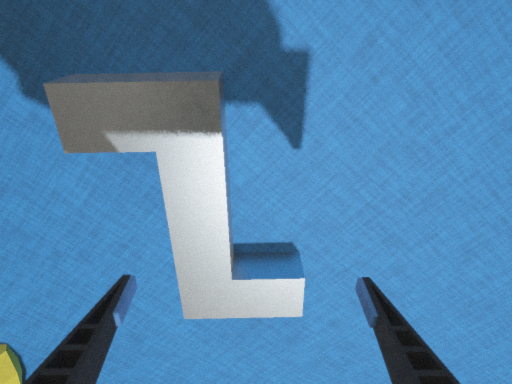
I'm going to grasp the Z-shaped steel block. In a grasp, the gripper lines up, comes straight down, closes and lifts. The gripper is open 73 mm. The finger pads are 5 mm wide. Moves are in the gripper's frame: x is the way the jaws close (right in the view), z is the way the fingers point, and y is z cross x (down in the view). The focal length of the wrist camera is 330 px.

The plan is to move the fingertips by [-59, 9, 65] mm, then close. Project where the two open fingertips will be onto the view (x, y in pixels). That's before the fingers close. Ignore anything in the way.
[61, 203] and [204, 205]

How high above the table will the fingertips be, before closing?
6 mm

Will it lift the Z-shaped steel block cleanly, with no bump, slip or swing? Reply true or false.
false
